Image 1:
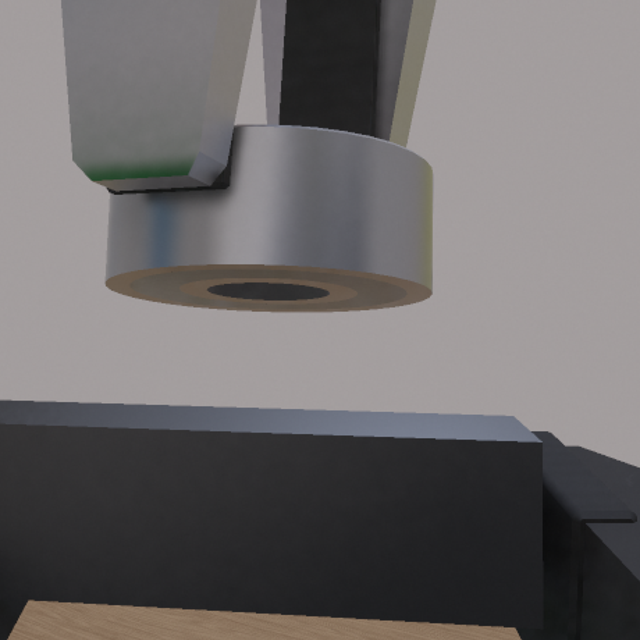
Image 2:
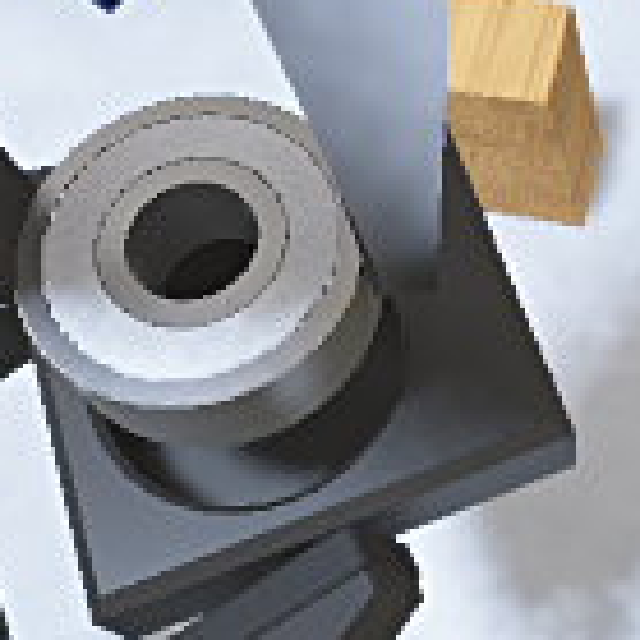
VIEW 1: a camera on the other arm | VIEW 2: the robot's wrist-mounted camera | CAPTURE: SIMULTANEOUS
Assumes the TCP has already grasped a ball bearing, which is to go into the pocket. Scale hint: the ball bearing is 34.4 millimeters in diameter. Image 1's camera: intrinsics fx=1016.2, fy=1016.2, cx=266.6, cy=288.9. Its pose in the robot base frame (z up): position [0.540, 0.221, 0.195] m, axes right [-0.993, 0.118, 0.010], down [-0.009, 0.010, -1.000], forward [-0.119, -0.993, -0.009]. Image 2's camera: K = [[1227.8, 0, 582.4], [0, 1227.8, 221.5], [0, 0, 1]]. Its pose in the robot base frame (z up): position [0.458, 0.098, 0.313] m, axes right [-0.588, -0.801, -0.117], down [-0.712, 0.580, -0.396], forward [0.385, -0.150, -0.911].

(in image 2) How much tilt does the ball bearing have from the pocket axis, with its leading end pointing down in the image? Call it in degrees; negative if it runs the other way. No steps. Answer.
+1

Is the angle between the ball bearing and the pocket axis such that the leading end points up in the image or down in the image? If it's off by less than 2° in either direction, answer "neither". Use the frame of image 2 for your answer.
neither

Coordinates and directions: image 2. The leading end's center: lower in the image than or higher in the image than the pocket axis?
higher

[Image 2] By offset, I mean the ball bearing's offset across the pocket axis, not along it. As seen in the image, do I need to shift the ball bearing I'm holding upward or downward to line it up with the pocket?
downward

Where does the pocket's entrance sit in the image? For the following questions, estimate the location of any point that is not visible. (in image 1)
(283, 411)

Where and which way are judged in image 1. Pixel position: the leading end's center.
(268, 292)

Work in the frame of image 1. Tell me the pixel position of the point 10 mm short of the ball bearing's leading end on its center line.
(271, 200)

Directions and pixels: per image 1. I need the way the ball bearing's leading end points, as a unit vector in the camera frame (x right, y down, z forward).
[-0.03, 0.99, -0.14]

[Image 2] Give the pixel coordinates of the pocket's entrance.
(248, 352)

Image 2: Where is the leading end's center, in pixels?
(223, 293)

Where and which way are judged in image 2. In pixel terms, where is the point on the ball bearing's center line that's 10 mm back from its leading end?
(199, 253)

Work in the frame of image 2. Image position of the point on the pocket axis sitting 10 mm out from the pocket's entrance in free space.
(227, 320)

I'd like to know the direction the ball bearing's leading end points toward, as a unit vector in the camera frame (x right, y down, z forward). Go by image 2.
[-0.03, 0.45, 0.89]

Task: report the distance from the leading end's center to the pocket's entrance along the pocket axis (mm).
13 mm

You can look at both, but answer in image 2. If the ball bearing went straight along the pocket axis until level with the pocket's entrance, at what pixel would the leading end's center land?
(249, 334)

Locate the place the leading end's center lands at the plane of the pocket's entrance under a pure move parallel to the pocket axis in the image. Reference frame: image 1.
(264, 410)
